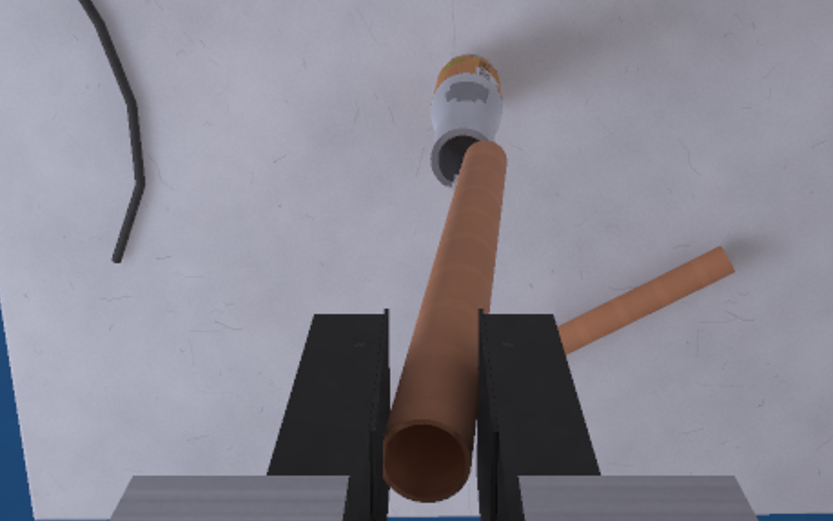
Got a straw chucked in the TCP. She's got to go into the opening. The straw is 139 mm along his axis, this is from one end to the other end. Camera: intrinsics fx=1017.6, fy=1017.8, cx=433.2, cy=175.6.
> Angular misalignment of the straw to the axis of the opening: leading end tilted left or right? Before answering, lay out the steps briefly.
Leading end at [485, 161]
50 mm back along its center line: [472, 223]
If it were straight, that would be at [486, 222]
The difference has a component of 13.8 px left
At about 5.07 px/mm, that's 13.8 / 5.07 = 2.7 mm
Its back end leans asin(2.7 / 50) = 3° that way, so its leading end points right
So: Right
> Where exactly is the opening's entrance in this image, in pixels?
[463, 160]
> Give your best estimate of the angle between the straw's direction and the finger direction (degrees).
6 degrees
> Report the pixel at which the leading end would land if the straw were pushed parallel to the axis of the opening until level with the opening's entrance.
[485, 160]
